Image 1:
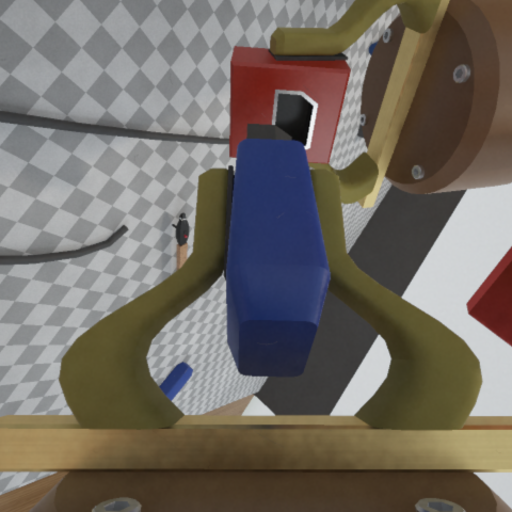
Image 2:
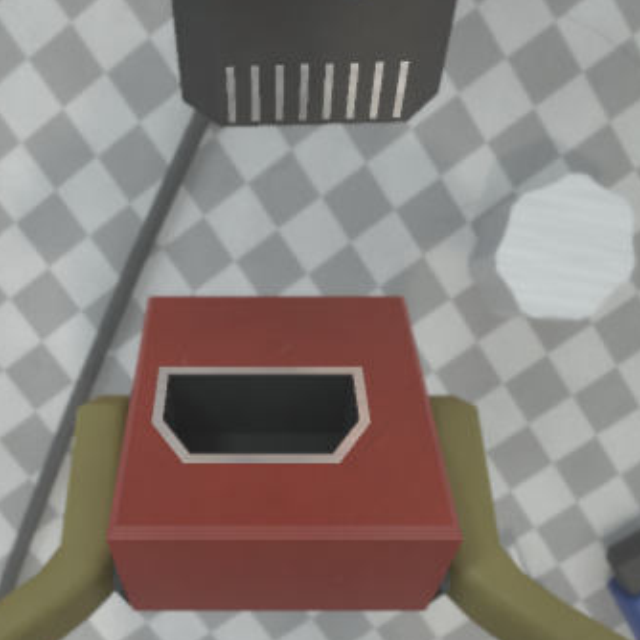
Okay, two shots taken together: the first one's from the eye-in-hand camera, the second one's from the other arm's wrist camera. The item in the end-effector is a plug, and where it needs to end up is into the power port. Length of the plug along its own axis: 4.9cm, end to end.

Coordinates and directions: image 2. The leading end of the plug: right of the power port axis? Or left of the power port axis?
right
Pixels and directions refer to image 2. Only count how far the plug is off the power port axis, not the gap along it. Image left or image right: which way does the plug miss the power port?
Image right
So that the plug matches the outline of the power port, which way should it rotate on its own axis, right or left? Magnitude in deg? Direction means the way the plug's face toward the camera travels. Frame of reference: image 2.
left, 1 deg
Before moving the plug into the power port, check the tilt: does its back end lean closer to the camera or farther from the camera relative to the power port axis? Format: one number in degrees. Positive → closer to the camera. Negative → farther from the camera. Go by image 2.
1
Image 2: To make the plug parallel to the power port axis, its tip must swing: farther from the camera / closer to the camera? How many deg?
closer, 1 deg
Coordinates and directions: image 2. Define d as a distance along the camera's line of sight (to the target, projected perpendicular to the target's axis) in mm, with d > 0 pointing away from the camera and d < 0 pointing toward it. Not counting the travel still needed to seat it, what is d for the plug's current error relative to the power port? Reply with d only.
9
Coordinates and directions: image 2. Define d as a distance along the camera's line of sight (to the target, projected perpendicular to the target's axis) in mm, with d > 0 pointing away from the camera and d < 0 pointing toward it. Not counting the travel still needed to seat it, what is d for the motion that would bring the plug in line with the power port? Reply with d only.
-9
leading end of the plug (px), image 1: (267, 159)
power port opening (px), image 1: (292, 125)
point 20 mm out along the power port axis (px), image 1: (297, 159)
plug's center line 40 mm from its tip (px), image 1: (272, 298)
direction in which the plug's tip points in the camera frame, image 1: [0.00, -0.66, 0.75]
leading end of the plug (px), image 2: (308, 94)
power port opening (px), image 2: (261, 412)
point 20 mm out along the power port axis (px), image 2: (262, 235)
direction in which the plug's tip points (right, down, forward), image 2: [0.02, 0.60, 0.80]
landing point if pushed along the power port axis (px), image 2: (292, 355)
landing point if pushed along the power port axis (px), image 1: (266, 113)
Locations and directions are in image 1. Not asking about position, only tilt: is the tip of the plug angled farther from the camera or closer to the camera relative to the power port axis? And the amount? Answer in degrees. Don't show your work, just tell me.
closer, 1 deg
